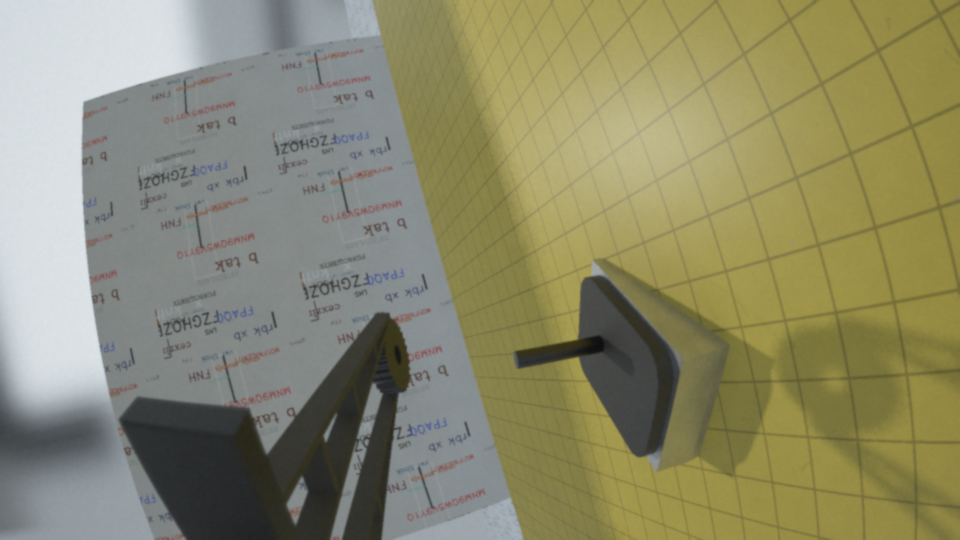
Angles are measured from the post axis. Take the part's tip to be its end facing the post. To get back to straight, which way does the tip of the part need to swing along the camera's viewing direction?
Away from the camera
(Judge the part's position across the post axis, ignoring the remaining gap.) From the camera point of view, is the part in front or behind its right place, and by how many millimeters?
In front, 6.8 mm
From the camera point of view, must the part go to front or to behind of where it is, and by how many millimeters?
To behind, 6.8 mm
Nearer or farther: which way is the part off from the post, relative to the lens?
Nearer
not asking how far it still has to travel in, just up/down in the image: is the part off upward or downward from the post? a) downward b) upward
b
